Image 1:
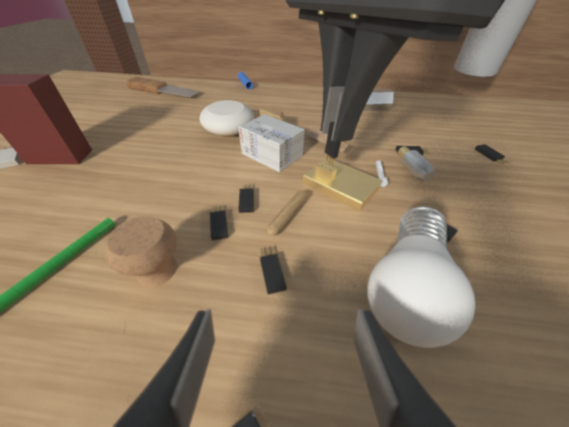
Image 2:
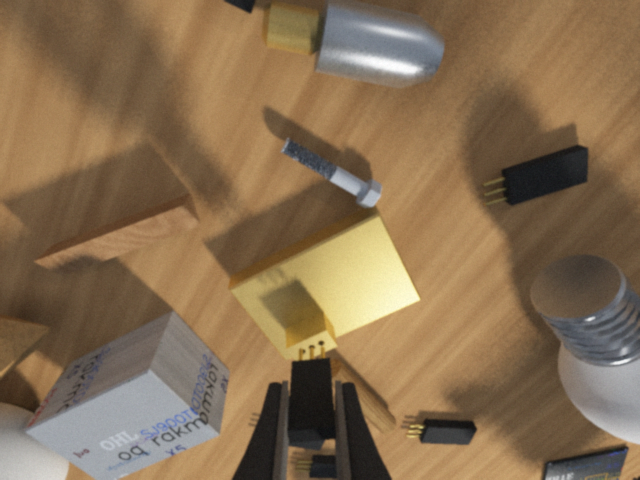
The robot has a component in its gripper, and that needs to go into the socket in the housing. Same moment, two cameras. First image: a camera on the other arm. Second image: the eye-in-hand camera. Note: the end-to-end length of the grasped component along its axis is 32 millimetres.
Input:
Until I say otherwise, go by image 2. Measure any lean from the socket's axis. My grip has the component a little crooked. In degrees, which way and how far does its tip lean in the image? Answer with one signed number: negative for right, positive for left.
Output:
-4°

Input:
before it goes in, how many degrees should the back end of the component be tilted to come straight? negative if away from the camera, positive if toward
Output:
-6°

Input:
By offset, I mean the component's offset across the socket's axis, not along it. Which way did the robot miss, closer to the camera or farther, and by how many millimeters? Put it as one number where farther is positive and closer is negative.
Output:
-2.2 mm

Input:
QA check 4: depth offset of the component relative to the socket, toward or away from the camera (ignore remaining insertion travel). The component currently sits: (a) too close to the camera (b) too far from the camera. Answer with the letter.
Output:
a

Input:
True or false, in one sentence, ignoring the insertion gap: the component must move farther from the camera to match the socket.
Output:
True, it must move farther from the camera.

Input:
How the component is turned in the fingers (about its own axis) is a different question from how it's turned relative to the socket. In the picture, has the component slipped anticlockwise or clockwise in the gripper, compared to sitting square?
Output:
anticlockwise

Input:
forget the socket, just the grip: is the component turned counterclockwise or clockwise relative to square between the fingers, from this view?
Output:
counterclockwise

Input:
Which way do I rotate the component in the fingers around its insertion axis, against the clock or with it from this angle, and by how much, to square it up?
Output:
With the clock, 6°

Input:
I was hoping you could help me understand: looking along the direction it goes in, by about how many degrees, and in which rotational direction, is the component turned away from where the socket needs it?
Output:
22° clockwise

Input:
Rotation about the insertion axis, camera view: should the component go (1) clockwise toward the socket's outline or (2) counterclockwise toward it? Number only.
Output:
2
